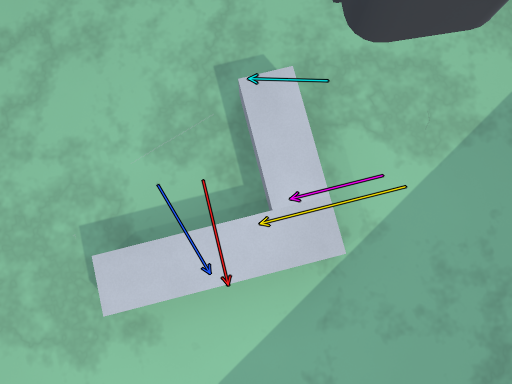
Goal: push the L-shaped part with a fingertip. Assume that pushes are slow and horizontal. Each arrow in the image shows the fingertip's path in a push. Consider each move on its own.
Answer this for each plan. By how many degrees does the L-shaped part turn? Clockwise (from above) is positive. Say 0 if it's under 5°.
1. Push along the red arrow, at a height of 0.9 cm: -22
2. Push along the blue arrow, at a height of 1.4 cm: -35
